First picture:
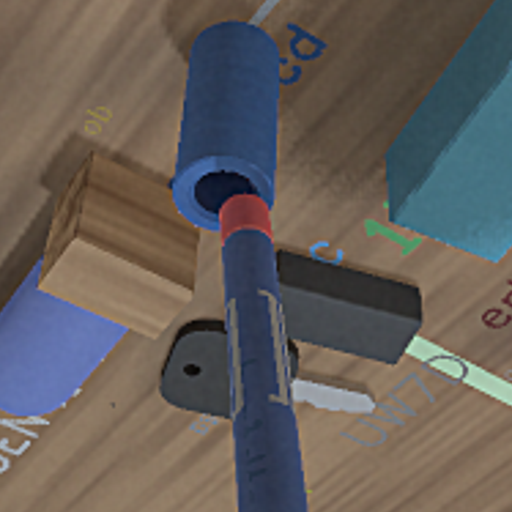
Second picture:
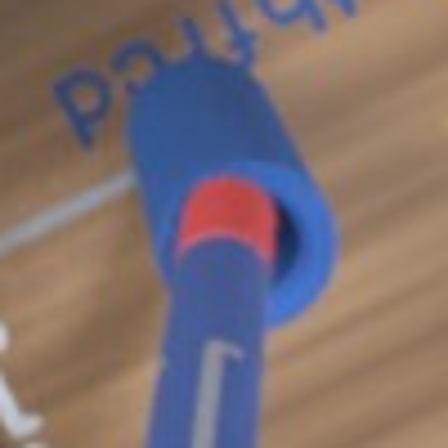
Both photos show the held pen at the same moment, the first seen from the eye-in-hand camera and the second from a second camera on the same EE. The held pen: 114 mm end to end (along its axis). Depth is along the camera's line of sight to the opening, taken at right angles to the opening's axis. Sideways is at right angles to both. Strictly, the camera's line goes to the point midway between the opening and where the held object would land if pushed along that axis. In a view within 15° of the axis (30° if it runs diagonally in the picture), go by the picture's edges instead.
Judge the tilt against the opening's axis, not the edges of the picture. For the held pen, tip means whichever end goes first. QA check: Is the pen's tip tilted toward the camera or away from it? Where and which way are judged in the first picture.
The tip is tilted 12° away from the camera.
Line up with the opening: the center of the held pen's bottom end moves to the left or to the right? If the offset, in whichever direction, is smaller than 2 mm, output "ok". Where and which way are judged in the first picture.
Left
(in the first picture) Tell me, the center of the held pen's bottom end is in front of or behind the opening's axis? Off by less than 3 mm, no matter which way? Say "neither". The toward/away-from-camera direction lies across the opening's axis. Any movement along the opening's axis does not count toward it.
neither
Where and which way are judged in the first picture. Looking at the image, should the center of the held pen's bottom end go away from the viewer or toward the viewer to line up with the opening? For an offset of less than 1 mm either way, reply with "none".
Toward
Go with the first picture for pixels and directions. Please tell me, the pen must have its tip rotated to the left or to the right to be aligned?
To the right.
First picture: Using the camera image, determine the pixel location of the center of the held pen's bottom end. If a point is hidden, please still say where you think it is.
(244, 212)
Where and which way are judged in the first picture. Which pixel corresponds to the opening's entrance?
(223, 196)
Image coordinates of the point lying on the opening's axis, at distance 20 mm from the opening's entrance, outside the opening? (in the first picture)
(215, 288)
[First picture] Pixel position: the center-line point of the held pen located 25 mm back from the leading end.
(252, 302)
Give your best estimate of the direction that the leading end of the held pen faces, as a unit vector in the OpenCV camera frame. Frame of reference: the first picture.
[-0.08, -0.51, 0.85]
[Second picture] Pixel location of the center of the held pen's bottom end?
(230, 213)
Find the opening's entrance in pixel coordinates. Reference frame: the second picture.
(247, 249)
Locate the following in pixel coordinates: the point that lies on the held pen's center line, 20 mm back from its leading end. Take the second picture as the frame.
(215, 332)
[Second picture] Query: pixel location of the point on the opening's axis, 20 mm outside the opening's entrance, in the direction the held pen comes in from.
(282, 341)
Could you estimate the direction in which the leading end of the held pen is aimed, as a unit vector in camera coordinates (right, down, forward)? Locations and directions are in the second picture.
[0.13, -0.31, 0.94]
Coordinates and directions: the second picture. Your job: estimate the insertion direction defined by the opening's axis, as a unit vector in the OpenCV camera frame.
[-0.05, -0.18, 0.98]
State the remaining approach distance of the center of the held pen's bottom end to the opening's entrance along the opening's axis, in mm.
0.8 mm
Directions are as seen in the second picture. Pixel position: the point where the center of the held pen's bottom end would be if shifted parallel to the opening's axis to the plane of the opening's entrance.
(229, 210)
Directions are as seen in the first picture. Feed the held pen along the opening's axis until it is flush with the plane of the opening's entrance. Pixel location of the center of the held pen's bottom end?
(244, 208)
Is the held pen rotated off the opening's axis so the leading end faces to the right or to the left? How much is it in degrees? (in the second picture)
13 deg right
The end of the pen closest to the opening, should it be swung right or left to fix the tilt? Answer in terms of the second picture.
It should be swung left.
